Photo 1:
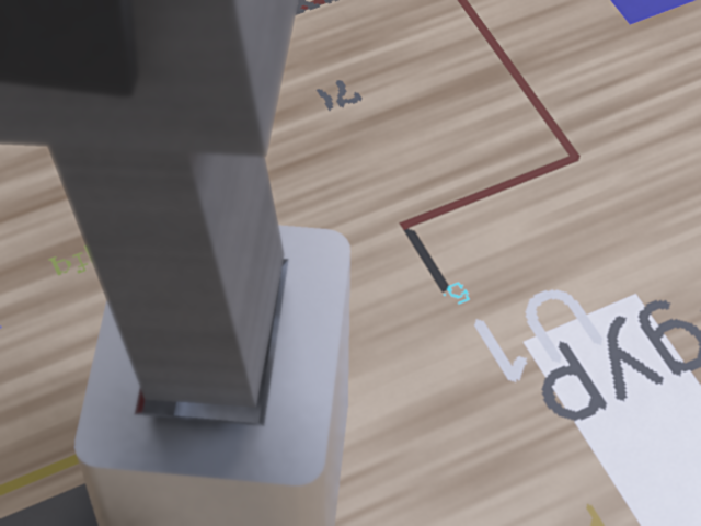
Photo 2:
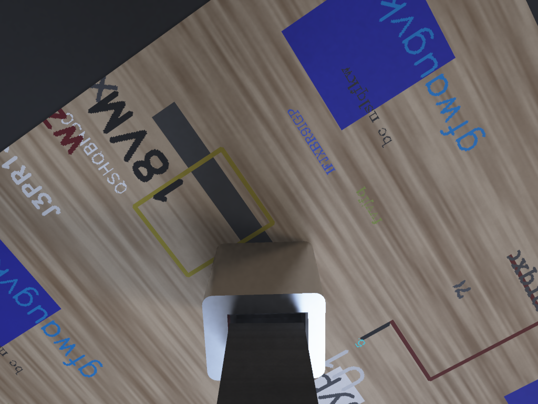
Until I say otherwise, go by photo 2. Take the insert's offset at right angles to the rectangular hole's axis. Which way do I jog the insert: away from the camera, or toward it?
toward
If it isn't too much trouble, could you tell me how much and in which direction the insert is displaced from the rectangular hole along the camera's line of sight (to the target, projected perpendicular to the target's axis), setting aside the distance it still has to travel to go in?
0.8 mm away from the camera
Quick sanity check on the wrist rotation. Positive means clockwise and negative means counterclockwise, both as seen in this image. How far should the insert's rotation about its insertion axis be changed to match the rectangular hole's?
-1.7°
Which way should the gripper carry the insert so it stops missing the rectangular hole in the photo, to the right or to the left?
It should carry it to the right.
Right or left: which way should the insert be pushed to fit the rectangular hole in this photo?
It should be pushed to the right.
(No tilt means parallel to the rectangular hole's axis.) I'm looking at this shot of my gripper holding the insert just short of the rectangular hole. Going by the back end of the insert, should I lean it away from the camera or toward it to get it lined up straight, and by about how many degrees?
Away from the camera, 5.3°
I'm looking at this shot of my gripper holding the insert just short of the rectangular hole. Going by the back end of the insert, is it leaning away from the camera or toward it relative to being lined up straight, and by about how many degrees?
Toward the camera, 5.3°
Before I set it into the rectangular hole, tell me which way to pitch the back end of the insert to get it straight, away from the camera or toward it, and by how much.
Away from the camera by 5.3°
